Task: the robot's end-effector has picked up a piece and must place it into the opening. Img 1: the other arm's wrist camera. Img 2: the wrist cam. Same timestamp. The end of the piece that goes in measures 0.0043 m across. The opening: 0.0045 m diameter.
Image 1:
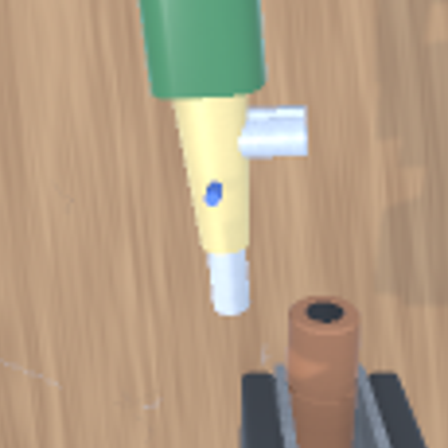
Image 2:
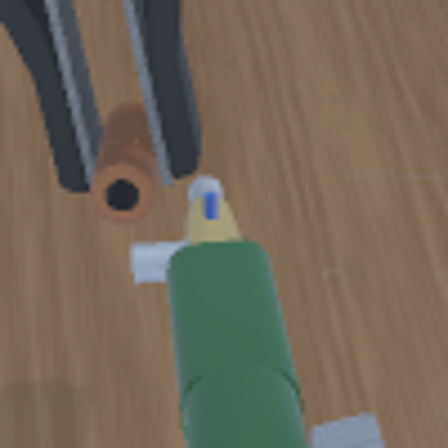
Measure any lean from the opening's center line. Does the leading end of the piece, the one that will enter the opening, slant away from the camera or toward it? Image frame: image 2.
away
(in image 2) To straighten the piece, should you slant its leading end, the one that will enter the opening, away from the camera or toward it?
toward
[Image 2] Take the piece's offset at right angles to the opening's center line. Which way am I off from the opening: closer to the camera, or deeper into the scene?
Closer to the camera.
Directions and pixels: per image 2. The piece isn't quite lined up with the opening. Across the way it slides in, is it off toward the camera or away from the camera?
toward
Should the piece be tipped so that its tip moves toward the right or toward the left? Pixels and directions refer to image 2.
Its tip should move toward the right.
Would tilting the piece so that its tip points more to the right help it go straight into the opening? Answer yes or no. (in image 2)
yes
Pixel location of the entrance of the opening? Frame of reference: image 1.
[324, 312]
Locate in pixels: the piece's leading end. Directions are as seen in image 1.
[232, 305]
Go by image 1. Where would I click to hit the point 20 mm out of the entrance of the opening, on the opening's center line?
[332, 150]
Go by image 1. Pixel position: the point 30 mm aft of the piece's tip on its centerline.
[206, 55]
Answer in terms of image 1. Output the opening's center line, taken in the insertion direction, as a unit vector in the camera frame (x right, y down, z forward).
[0.01, 0.92, 0.39]
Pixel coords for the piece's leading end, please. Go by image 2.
[205, 191]
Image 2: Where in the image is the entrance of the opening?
[122, 195]
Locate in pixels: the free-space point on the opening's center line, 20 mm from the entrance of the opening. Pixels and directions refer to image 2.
[110, 261]
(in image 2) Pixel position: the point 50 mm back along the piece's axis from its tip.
[234, 371]
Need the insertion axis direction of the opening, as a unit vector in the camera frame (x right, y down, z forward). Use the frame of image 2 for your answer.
[-0.01, -0.34, 0.94]
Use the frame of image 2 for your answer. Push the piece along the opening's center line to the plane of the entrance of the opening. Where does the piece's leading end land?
[205, 190]
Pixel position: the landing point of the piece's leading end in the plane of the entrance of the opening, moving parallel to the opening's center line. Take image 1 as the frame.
[232, 307]
